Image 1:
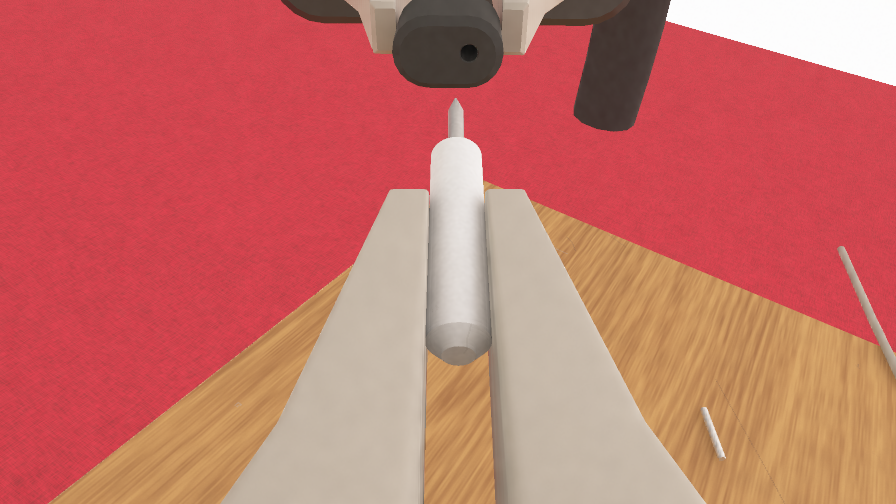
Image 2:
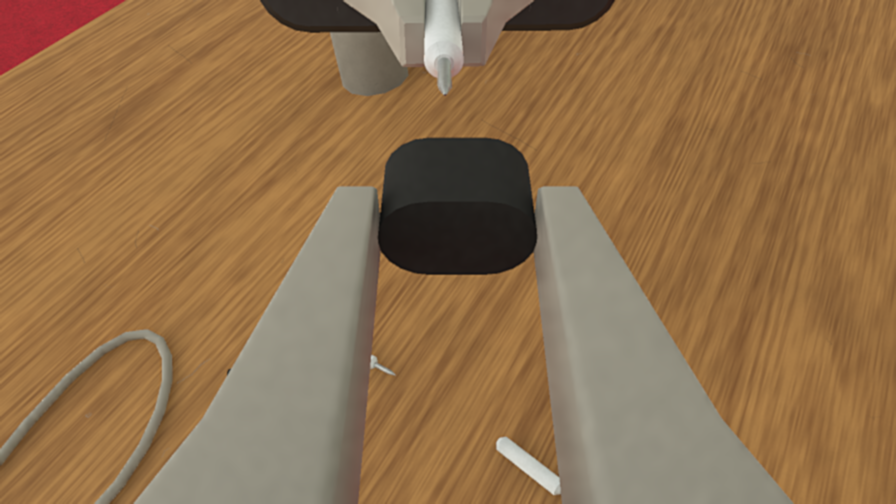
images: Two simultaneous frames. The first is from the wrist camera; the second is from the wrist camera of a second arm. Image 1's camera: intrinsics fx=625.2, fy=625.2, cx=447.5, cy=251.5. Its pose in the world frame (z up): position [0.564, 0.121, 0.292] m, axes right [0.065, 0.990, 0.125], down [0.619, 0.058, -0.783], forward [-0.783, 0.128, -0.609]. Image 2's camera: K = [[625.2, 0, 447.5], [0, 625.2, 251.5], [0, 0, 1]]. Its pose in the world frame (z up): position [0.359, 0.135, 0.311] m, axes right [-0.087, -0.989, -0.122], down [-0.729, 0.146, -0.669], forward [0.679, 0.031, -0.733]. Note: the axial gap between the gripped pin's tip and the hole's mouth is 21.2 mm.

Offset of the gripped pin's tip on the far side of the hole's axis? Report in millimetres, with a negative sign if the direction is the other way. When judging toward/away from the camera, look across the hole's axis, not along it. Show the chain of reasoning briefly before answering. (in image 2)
Image 2: tip at (445, 95), hole at (429, 166)
Image 1: tip at (455, 98), hole at (469, 53)
Let g be the gap along the axis, d the offset away from image 2's camera, and s the offset to the right in image 2
s ≈ 2.5 mm
In image 2 it looks 13.3 mm out along the axis: 0.64 g - 0.77 d + 0.01 s = 13.3
In image 1 it looks 7.7 mm out along the axis: 0.35 g + 0.94 d - 0.01 s = 7.7
Solving: g = 21.2 mm, d = 0.3 mm
Final answer: 0.3
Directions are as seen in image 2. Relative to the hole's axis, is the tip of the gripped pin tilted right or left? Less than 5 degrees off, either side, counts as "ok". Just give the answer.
ok
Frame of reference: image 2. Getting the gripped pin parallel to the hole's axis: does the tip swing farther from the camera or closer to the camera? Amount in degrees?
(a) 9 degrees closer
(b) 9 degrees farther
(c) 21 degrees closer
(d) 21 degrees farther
b
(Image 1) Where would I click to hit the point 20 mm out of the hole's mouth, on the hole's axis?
(469, 94)
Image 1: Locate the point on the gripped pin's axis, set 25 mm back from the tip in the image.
(456, 191)
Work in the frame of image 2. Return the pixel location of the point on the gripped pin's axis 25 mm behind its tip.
(443, 45)
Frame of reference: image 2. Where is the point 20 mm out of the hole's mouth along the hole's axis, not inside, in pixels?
(431, 97)
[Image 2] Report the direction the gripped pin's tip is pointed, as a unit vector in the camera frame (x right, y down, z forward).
[0.02, 0.62, -0.78]
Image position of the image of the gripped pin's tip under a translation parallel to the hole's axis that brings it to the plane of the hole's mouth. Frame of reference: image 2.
(444, 168)
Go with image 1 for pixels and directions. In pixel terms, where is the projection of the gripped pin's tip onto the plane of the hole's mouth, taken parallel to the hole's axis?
(456, 55)
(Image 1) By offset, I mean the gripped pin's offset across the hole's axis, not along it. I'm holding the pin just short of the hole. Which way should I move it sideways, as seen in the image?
Right.
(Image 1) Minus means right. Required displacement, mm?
-2.5 mm
